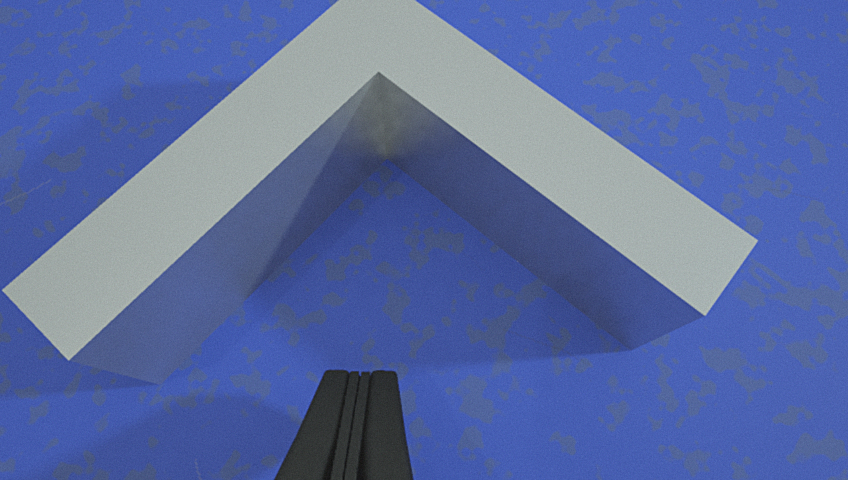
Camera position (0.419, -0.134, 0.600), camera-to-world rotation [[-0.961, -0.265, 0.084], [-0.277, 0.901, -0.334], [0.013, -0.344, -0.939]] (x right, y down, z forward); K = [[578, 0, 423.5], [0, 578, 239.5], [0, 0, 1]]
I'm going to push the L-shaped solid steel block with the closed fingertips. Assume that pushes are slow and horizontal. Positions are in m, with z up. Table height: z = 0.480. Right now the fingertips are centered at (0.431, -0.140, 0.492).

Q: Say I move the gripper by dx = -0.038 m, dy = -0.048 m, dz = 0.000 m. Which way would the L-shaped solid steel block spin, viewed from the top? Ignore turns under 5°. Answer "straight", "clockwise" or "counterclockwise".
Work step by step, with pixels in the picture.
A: The push goes from (361, 397) to (611, 217).
In the picture, it goes mostly right.
The center of mass is at (387, 186). Projected to the push's height, it's at (388, 196).
The push's line passes below the center of mass.
Pushing right, below the center of mass, turns it counterclockwise.
Answer: counterclockwise
